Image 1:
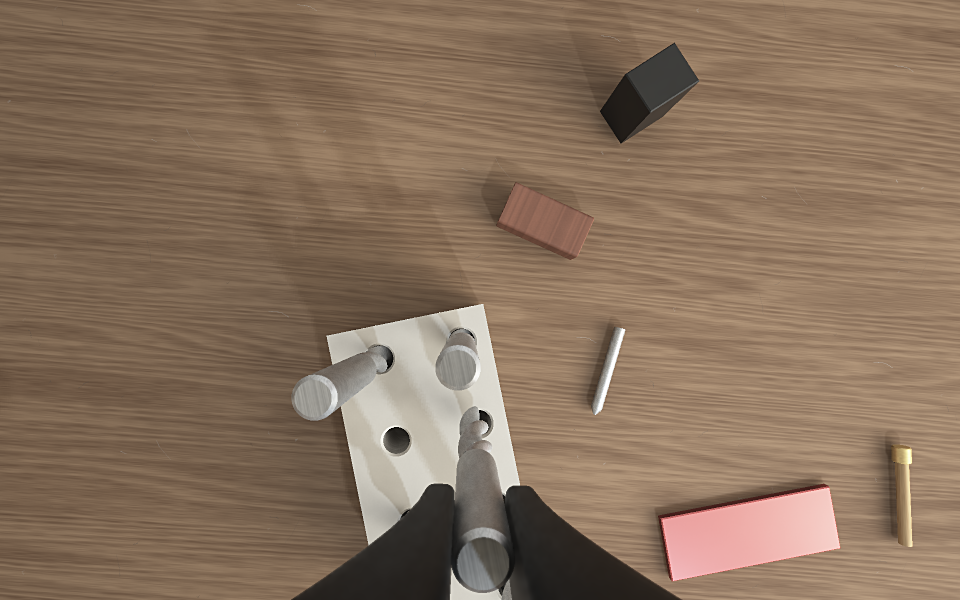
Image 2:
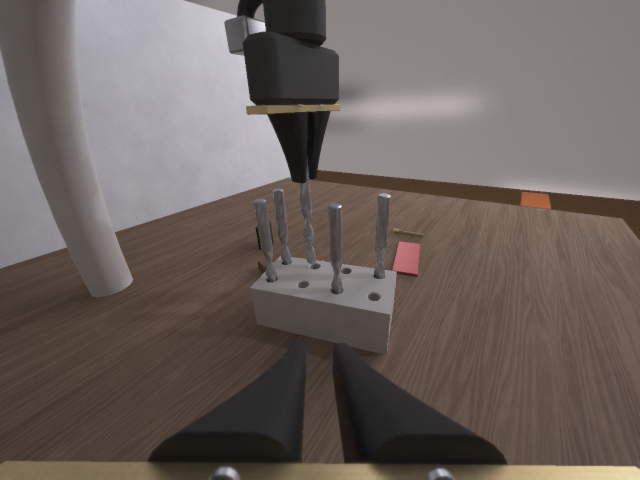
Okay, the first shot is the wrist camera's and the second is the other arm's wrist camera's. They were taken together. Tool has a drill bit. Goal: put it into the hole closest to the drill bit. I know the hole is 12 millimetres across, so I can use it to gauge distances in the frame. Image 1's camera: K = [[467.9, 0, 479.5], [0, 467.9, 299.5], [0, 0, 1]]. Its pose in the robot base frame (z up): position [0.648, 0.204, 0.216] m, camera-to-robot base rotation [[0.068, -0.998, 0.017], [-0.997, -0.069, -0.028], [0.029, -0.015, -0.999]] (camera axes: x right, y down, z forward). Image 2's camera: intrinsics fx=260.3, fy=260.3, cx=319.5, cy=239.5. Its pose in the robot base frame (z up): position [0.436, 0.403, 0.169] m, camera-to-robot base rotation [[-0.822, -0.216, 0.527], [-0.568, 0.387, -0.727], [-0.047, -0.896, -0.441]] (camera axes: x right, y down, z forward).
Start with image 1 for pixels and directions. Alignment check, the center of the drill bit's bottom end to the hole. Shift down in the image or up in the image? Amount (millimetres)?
down, 3.1 mm

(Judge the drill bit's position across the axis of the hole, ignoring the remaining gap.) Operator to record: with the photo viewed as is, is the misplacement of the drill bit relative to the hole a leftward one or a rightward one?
Leftward

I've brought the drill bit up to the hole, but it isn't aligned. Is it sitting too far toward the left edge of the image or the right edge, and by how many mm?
The left edge, 2.3 mm
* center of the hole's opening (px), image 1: [478, 423]
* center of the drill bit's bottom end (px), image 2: [311, 262]
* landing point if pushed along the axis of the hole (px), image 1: [473, 416]

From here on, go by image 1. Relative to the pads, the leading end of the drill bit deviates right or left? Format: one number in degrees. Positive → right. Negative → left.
0
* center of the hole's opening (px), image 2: [315, 266]
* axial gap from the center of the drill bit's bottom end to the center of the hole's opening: 5.0 mm
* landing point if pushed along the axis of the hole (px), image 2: [311, 266]
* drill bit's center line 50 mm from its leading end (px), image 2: [307, 223]
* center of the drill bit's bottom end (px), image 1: [473, 419]
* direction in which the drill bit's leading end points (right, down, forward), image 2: [0.07, 0.90, 0.43]

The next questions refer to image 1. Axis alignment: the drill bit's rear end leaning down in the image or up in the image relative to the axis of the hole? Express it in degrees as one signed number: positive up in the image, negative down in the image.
1
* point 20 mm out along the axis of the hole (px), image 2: [314, 251]

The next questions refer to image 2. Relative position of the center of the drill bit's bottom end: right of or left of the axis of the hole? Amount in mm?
left, 3.9 mm

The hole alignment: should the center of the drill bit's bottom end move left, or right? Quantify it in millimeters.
right, 3.9 mm
